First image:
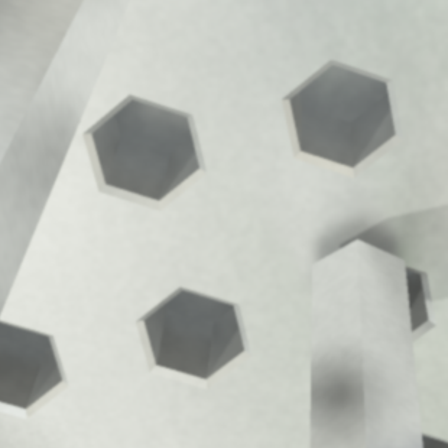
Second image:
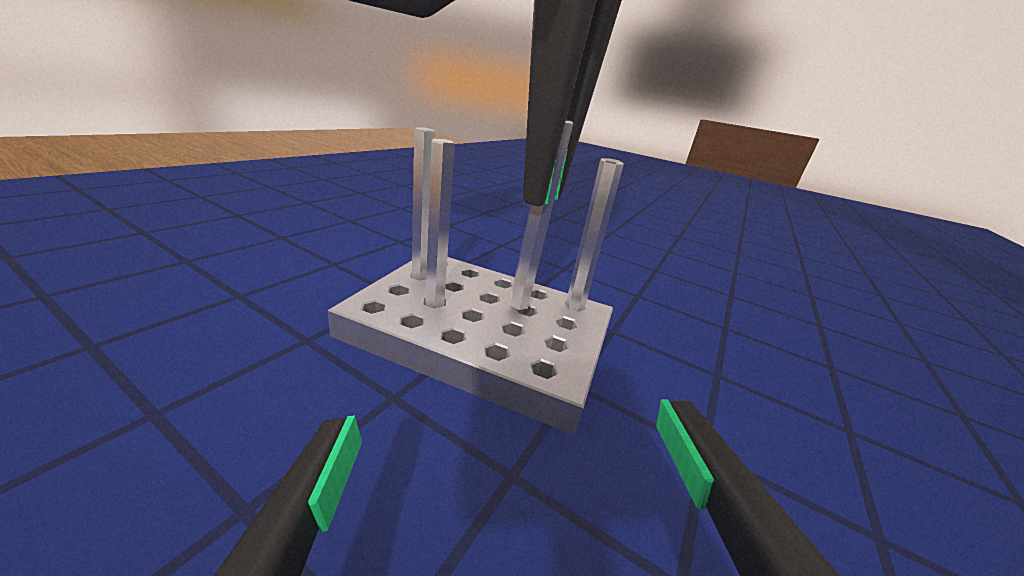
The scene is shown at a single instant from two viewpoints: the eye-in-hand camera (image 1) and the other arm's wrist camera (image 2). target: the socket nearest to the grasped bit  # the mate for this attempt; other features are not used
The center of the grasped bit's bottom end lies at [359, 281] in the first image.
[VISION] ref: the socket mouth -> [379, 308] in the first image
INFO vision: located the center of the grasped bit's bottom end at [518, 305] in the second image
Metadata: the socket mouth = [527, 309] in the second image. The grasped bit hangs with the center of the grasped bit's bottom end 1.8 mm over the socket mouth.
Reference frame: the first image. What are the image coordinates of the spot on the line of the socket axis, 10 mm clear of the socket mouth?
[383, 365]
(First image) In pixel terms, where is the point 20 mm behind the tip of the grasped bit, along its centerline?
[365, 416]
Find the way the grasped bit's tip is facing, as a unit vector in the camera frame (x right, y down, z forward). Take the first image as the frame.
[-0.03, -0.48, 0.88]
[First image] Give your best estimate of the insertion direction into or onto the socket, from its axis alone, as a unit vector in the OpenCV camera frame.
[-0.04, -0.43, 0.90]
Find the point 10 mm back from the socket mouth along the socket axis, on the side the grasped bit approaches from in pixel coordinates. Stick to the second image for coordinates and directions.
[530, 291]
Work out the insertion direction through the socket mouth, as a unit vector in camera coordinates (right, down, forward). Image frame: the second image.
[-0.14, 0.87, 0.46]
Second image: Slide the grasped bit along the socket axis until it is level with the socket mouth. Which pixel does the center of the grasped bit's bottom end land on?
[517, 308]
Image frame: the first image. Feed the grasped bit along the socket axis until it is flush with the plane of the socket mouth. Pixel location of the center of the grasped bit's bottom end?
[359, 272]
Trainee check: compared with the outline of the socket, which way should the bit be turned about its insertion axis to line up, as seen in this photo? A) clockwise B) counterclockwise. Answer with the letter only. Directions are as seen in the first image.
B
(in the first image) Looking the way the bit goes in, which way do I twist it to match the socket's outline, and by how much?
Counterclockwise, 8°
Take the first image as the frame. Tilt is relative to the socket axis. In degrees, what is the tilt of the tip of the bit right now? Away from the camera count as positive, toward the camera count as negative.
-3°
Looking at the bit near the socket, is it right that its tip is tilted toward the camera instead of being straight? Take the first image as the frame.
Yes
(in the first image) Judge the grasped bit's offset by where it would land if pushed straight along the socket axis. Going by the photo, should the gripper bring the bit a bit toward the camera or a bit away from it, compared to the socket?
A bit away from the camera, 3.8 mm.
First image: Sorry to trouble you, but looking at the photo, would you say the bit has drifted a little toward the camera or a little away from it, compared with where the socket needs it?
toward
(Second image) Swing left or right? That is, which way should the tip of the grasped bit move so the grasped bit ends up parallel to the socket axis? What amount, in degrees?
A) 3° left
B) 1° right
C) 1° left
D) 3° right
D
